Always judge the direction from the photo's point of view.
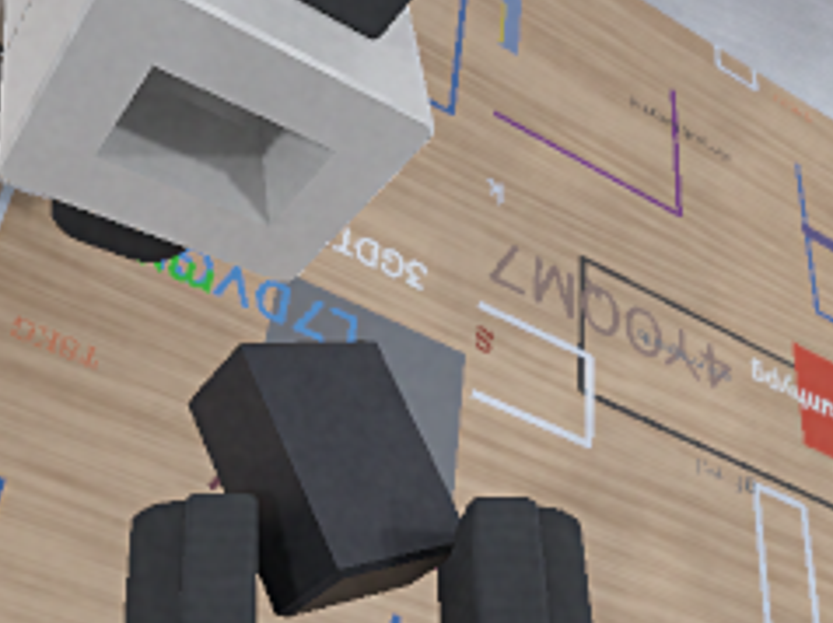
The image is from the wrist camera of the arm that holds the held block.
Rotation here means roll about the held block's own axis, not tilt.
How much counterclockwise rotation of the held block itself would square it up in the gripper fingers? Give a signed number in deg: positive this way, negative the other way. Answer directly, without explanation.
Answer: 34
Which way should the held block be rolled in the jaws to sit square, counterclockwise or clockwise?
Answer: Counterclockwise
